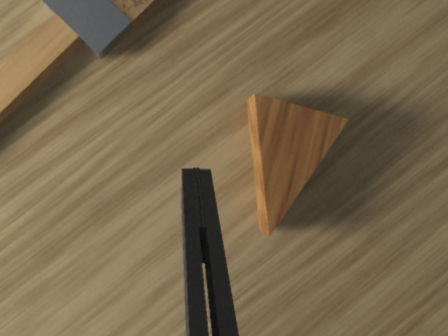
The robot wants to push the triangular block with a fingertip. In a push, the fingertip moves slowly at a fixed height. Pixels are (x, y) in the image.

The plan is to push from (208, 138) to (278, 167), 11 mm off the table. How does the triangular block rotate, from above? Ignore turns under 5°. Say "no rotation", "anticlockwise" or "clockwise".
anticlockwise
